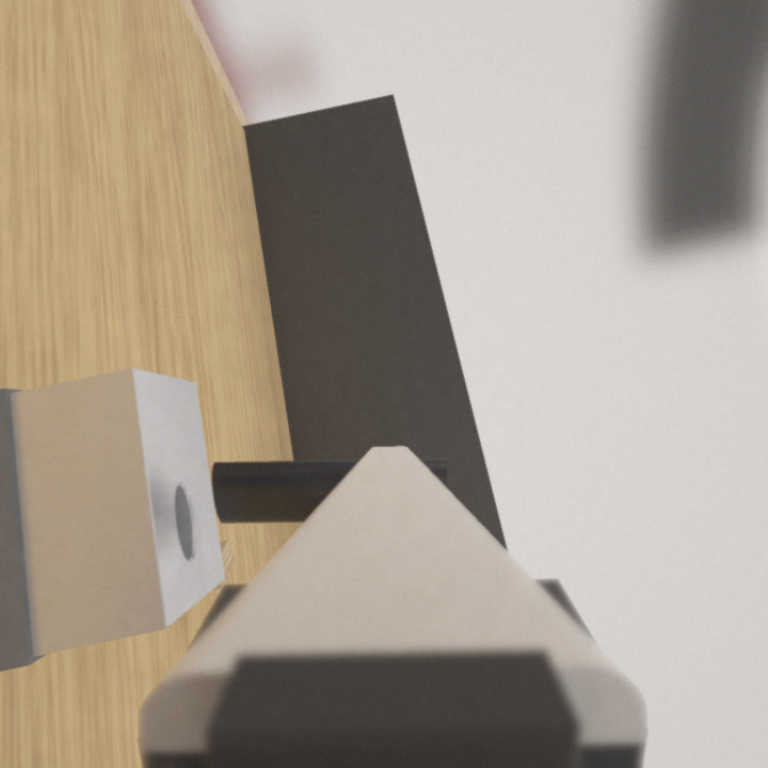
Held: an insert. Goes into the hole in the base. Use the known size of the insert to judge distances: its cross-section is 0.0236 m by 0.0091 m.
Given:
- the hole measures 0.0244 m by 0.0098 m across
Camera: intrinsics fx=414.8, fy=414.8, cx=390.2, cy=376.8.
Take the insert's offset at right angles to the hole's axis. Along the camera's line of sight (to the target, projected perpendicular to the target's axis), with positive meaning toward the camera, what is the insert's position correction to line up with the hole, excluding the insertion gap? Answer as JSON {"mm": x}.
{"mm": 2.8}

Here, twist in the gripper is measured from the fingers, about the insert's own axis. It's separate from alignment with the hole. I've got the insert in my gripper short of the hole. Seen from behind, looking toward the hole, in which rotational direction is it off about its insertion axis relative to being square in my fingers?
Counter-clockwise

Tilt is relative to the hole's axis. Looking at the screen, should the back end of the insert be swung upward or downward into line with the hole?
upward

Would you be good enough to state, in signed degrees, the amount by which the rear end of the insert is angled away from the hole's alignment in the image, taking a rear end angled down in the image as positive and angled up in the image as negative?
+11°

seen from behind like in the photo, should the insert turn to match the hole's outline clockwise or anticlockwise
clockwise

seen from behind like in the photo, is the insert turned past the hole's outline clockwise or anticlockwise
anticlockwise

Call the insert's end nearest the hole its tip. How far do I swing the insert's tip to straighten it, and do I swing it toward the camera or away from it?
3°, away from the camera

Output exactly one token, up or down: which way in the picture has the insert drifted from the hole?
up

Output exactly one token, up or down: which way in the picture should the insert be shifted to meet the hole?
down
